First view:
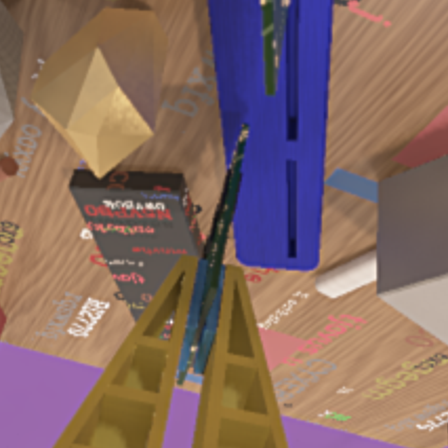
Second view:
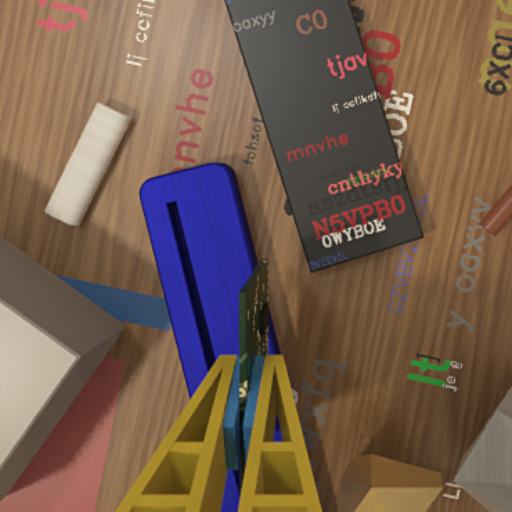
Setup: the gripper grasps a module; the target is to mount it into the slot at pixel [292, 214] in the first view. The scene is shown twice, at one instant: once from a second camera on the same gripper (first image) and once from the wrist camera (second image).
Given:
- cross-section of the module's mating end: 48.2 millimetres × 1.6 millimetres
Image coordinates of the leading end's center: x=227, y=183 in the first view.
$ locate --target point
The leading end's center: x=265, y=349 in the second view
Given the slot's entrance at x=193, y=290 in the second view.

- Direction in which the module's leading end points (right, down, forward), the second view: [0.00, -0.06, 1.00]
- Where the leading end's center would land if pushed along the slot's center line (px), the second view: x=267, y=345
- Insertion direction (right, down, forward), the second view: [0.02, -0.02, 1.00]
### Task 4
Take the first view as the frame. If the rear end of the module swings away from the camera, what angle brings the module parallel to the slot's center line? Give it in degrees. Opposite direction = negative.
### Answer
2
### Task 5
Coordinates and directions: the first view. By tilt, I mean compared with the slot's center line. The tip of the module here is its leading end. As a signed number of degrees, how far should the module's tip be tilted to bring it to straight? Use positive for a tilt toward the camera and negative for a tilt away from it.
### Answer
+2°
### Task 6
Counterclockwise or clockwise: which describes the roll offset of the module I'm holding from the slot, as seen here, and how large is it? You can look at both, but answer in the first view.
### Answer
Clockwise, 14°.
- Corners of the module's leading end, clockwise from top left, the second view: x=262, y=260, x=268, y=260, x=269, y=437, x=263, y=437
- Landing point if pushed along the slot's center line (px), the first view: x=230, y=168
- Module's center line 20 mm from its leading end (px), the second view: x=256, y=373
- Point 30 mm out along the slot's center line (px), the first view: x=281, y=317
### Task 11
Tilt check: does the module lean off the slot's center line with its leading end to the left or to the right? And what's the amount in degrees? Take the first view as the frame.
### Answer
1° right
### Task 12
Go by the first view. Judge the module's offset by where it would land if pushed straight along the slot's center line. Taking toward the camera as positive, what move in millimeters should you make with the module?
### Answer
-17.1 mm
